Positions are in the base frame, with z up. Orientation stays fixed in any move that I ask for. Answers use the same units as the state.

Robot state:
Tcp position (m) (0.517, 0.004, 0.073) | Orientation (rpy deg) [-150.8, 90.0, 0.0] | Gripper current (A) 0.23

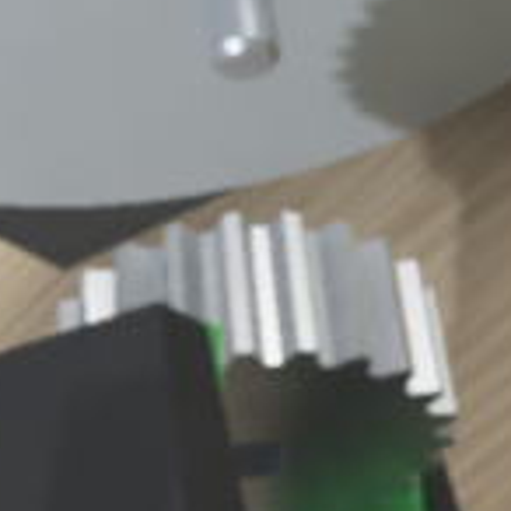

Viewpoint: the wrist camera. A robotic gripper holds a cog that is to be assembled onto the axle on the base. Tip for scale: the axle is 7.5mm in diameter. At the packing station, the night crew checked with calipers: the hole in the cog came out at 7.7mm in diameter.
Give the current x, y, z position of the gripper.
(0.517, 0.004, 0.073)
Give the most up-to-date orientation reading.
[-150.8, 90.0, 0.0]
